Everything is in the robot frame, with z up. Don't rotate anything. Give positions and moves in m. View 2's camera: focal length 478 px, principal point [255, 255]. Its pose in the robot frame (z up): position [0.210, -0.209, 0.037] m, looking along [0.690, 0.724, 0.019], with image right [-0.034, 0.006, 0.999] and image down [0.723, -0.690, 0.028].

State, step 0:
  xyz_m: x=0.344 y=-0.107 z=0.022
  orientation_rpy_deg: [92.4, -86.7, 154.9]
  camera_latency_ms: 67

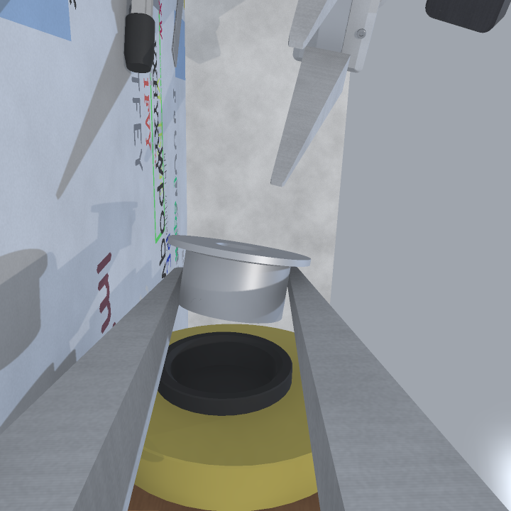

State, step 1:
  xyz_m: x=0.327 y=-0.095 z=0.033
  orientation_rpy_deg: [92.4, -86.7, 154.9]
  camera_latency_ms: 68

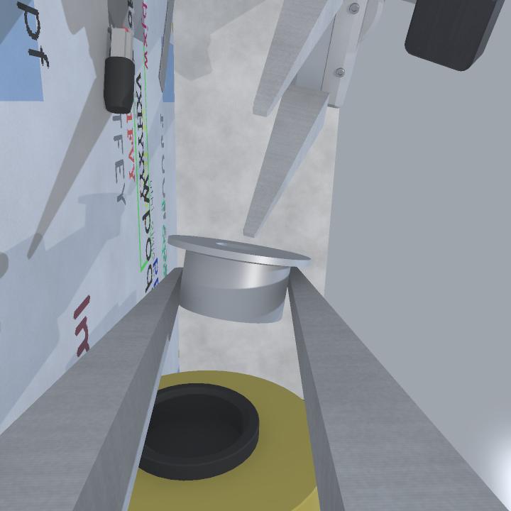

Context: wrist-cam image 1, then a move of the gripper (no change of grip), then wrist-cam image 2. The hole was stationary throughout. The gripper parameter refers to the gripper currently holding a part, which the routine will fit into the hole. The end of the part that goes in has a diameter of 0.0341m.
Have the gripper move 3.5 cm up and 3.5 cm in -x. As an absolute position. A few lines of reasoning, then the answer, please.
Now at x=0.327 y=-0.095 z=0.033
Move by x=-0.035 y=0.000 z=0.035
x: 0.327 - 0.035 = 0.292
y: -0.095 + 0.000 = -0.095
z: 0.033 + 0.035 = 0.068
So: x=0.292 y=-0.095 z=0.068
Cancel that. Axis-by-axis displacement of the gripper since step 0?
x=-0.017 y=0.012 z=0.011
